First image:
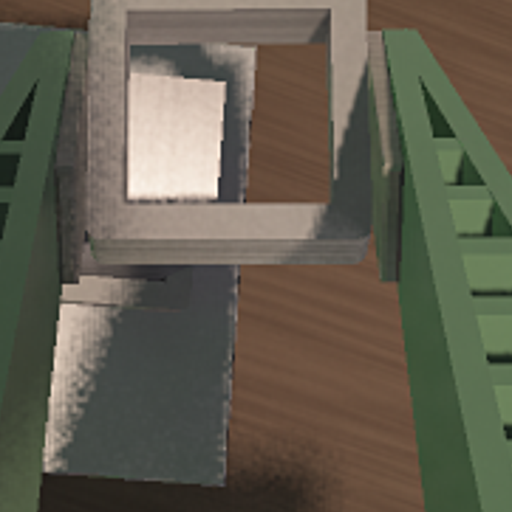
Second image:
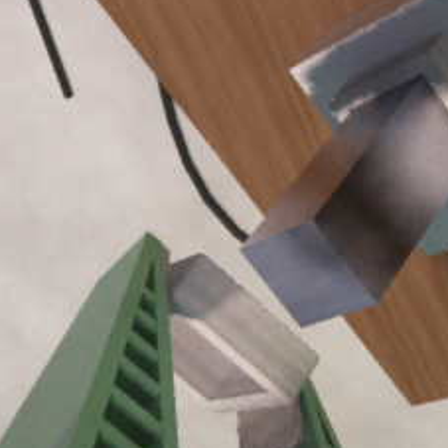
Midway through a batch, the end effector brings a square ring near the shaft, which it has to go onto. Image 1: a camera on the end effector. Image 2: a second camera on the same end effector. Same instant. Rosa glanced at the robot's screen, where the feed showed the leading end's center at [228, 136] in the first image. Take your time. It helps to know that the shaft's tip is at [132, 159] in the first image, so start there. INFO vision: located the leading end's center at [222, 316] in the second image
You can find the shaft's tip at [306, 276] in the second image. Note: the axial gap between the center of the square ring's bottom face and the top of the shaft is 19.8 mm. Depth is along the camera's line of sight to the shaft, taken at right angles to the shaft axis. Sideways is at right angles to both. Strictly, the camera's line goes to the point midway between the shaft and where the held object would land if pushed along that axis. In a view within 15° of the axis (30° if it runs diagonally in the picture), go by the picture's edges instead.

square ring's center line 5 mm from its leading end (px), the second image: [206, 340]

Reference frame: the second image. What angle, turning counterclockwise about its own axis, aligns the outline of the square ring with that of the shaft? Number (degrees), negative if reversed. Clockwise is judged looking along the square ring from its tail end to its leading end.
-4
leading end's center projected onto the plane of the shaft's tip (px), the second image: [278, 244]
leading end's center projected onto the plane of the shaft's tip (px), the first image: [201, 159]
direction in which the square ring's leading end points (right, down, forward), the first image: [0.03, 0.34, 0.94]

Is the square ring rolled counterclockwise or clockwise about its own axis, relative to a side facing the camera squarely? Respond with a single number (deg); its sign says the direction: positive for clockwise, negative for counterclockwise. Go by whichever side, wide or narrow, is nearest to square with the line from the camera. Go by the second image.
20

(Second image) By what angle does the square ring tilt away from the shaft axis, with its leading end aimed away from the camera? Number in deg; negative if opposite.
-14

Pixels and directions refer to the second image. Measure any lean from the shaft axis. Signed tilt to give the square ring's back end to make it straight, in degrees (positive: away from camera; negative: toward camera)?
-14°
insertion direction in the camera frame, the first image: [-0.12, 0.14, 0.98]
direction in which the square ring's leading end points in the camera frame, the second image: [0.51, -0.78, 0.37]

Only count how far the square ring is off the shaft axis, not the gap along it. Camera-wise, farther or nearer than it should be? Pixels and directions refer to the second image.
Nearer

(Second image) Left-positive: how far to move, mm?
-7.1 mm

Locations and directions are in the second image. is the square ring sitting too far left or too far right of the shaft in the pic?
too far left
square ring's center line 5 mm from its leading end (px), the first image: [228, 119]
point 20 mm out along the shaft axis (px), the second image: [251, 350]

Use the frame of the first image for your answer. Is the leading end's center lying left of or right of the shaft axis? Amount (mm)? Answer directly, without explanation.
right, 7.5 mm

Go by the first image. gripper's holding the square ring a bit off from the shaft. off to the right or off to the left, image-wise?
to the right
